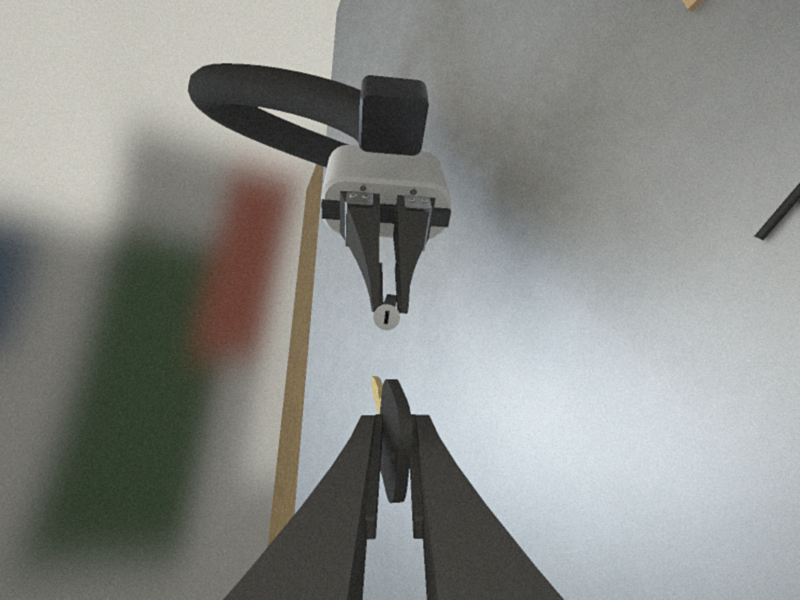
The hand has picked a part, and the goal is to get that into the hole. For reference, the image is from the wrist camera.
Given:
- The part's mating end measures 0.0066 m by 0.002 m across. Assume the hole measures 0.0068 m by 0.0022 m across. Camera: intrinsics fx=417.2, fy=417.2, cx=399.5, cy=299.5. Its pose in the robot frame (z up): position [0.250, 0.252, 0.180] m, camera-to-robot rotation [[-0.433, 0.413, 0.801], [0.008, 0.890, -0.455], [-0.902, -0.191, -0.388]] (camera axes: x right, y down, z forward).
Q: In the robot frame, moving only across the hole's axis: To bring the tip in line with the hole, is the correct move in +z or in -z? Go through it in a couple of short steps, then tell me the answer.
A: Move right ≈ -1.9 mm, along [-0.29, 0.24, -0.93]
Move away from the camera ≈ -6.0 mm, along [0.66, 0.75, -0.01]
z: -1.9 × -0.93 + -6.0 × -0.01 = 1.8 mm
Answer: +z

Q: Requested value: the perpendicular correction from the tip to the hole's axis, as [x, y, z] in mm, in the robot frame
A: [-3.4, -4.9, 1.8]

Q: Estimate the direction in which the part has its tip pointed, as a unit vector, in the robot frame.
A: [0.74, -0.65, -0.15]

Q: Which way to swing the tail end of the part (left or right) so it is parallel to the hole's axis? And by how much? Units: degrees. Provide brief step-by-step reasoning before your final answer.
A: Tip at (374, 378)
30 mm back along its center line: (389, 427)
If it were straight, that would be at (363, 422)
The difference has a component of 27.2 px right
At about 3.8 px/mm, that's 27.2 / 3.8 = 7.2 mm
Its tail end leans asin(7.2 / 30) = 14° that way, so its tip points left
Answer: 14° left

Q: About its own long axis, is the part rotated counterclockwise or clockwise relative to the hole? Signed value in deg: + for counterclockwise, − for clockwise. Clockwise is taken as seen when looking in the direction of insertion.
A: 3

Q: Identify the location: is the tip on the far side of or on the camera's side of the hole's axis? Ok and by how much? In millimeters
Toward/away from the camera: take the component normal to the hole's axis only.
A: 6.0 mm to the far side

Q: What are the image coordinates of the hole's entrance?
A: (386, 317)

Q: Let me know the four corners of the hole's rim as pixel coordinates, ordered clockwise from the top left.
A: (385, 310), (389, 310), (388, 324), (383, 324)

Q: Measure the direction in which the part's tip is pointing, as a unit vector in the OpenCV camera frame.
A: [-0.19, -0.25, 0.95]

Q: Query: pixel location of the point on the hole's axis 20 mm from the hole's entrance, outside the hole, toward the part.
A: (383, 328)

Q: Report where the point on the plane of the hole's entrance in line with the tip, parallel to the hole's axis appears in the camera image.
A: (387, 330)

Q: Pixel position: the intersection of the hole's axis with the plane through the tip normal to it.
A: (373, 361)
